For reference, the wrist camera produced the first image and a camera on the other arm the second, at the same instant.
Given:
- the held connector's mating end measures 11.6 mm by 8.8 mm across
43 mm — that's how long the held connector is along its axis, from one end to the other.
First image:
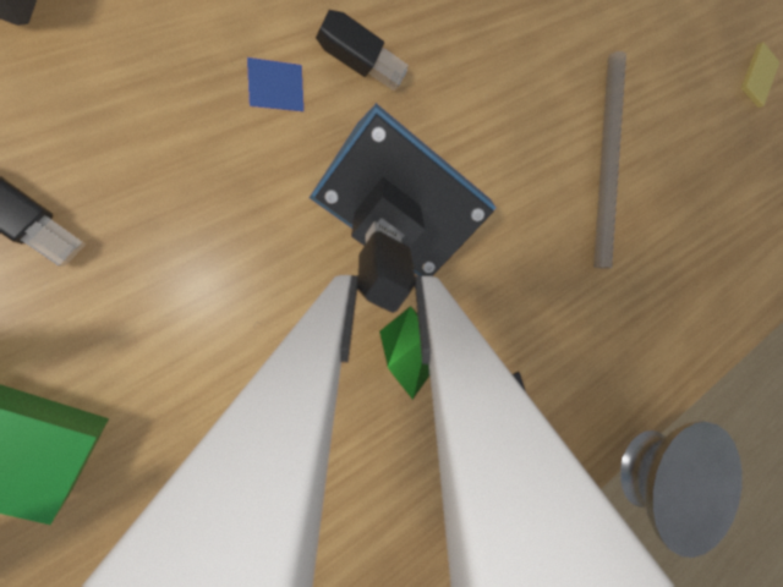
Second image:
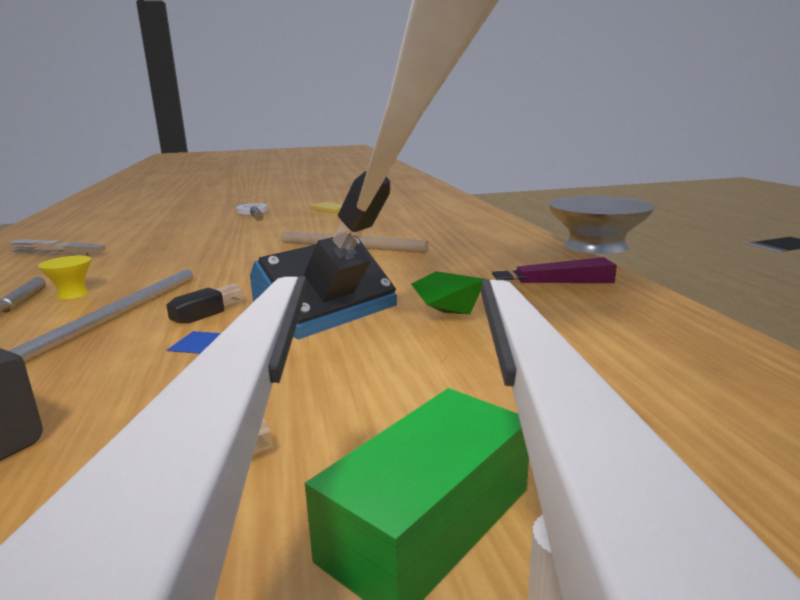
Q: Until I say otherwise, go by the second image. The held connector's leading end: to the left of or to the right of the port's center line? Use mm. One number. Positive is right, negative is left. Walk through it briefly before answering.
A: Leading end at (344, 242), port at (344, 250)
Gap along the axis ≈ 6.8 mm
Pushed straight in, it lands at (340, 251)
Its miss has a component of 4.3 px left
Scale that way ≈ 1.94 px/mm
Offset = 4.3 / 1.94 = 2.2 mm
Answer: -2.2
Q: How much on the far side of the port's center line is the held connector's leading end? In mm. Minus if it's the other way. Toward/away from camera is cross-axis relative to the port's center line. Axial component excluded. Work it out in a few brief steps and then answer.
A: The second image: leading end at (344, 242), port at (344, 250)
The first image: leading end at (383, 234), port at (387, 233)
Let g be the gap along the axis, d the offset away from the second image's camera, and s the offset to the right in the second image
s ≈ -2.2 mm
In the second image it looks 3.8 mm out along the axis: 0.74 g + 0.67 d = 3.8
In the first image it looks -1.8 mm across the axis (right is positive): 1.0 d - 0.01 s = -1.8
Solving: g = 6.8 mm, d = -1.8 mm
Answer: -1.8
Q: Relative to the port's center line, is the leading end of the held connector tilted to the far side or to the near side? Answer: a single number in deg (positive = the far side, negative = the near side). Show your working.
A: Leading end at (344, 242)
20 mm back along its center line: (358, 213)
If it were straight, that would be at (357, 213)
The difference has a component of 0.7 px to the far side
At about 1.28 px/mm, that's 0.7 / 1.28 = 0.5 mm
Its rear end leans asin(0.5 / 20) = 1° that way, so its leading end points to the near side
Answer: -1
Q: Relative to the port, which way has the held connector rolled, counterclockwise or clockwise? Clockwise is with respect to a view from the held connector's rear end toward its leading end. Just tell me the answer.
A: counterclockwise
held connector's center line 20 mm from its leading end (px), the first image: (384, 259)
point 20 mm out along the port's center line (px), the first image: (388, 255)
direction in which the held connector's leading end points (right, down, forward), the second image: [-0.41, 0.62, 0.67]
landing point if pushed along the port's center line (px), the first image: (383, 228)
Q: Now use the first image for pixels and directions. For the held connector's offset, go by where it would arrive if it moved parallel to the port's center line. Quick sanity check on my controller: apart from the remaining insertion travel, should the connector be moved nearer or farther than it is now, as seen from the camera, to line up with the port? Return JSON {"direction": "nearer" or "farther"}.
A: {"direction": "farther"}
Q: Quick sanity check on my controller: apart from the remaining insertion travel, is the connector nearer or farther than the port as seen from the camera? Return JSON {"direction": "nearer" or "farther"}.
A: {"direction": "nearer"}
